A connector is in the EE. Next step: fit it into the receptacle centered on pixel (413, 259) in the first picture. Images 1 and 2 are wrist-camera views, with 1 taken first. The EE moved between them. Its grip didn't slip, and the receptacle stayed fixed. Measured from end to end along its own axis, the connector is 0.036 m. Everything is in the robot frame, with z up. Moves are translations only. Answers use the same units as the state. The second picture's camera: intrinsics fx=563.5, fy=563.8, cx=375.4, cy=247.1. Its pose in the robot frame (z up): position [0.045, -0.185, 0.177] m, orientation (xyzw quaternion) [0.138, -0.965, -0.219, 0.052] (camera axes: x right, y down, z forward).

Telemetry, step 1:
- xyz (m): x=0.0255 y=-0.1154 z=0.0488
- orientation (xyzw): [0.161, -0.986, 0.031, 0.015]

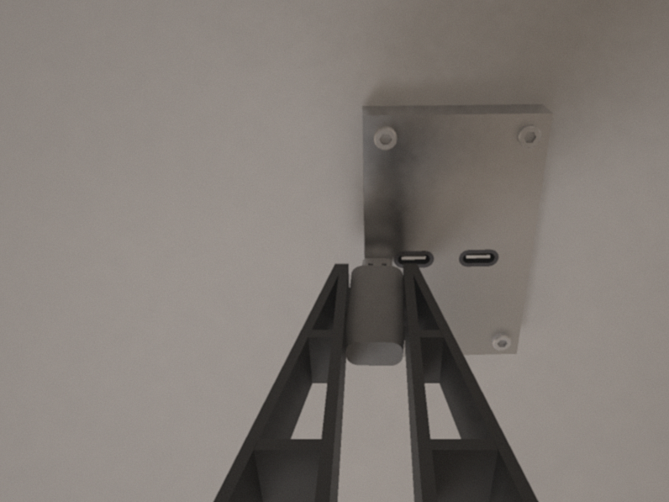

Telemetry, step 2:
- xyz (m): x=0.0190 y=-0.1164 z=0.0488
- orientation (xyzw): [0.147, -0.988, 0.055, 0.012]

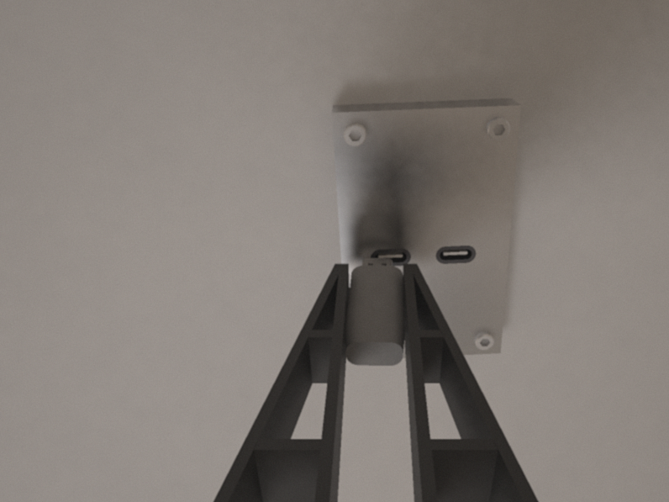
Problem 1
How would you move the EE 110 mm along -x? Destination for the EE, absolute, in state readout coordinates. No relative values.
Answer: x=-0.0910 y=-0.1164 z=0.0488
